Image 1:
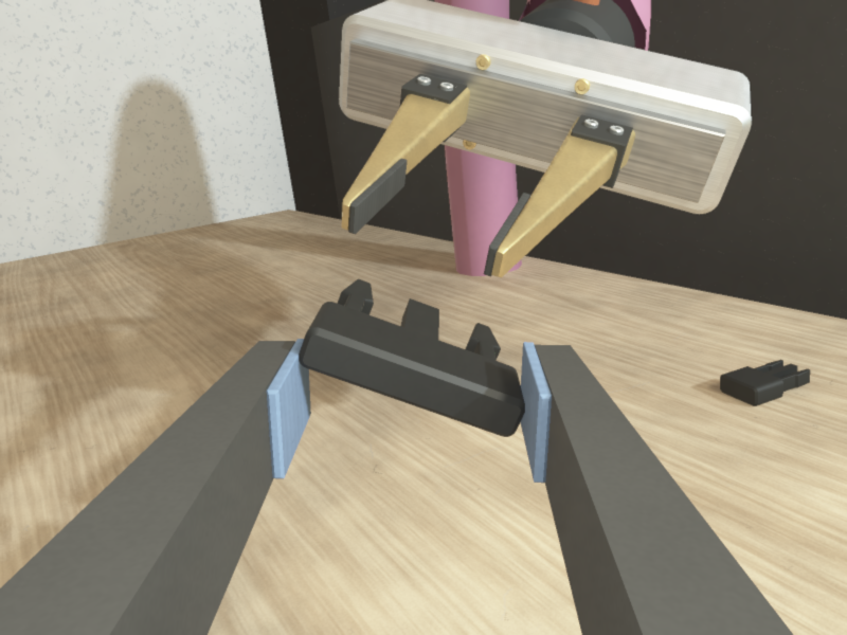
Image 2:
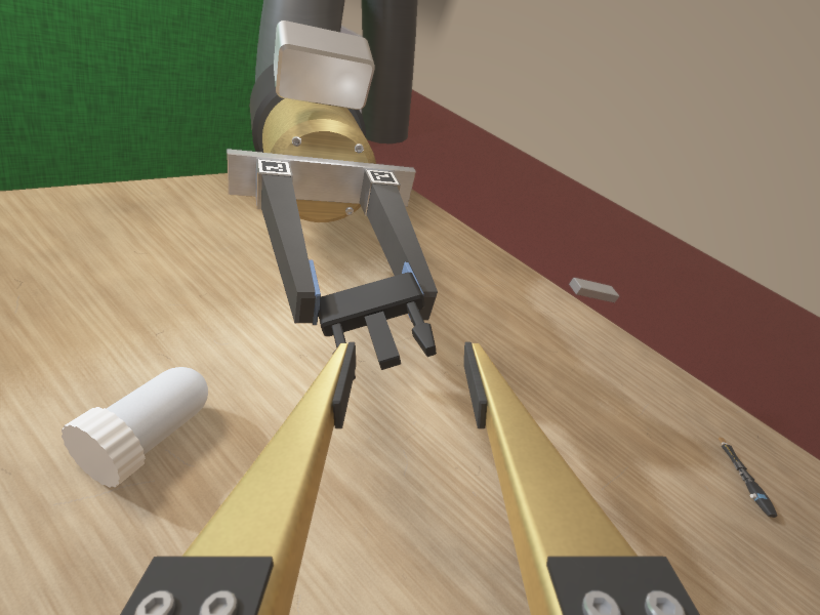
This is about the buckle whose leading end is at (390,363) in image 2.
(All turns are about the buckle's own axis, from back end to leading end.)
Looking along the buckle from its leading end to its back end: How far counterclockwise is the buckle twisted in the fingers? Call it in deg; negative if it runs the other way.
+20.2

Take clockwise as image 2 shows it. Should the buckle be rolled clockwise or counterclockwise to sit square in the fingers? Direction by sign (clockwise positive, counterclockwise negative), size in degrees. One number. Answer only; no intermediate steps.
+20.2

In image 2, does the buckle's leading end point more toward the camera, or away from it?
toward

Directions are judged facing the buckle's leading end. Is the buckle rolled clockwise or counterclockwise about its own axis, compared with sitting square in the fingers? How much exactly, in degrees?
counterclockwise, 20.2°
